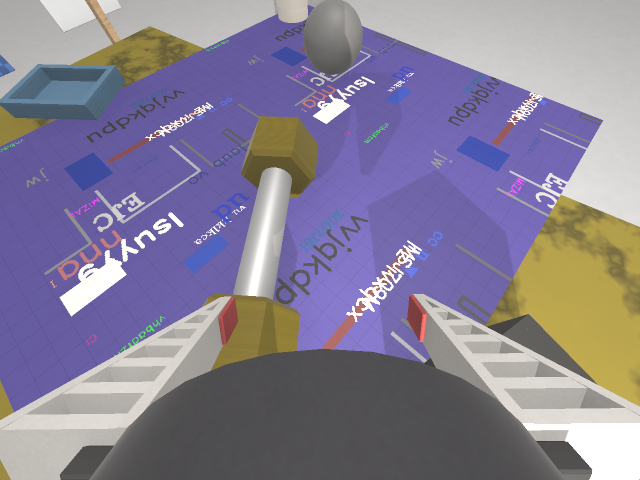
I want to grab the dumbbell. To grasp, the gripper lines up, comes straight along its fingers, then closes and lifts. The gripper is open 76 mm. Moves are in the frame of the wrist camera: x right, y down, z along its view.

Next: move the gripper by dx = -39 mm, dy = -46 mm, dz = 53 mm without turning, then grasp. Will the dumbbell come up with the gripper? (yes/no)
no

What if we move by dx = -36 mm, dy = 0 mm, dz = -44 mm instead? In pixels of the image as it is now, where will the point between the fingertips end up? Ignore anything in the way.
(192, 351)

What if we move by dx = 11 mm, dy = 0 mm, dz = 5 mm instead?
(346, 305)
